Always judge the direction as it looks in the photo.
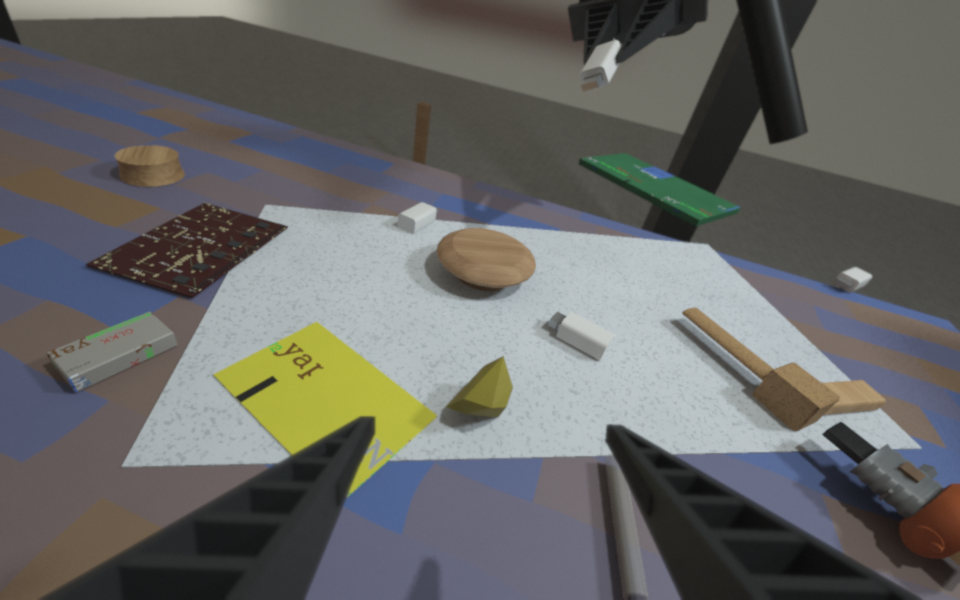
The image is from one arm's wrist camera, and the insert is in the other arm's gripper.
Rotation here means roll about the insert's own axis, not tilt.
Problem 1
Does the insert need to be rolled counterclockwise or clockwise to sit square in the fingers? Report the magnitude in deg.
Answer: Clockwise, 10°
